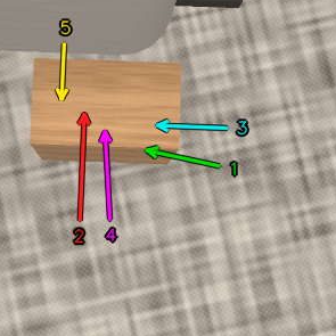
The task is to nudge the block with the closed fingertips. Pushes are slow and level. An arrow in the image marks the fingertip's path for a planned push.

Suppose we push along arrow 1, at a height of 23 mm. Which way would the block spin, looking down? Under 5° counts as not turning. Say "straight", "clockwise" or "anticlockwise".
clockwise
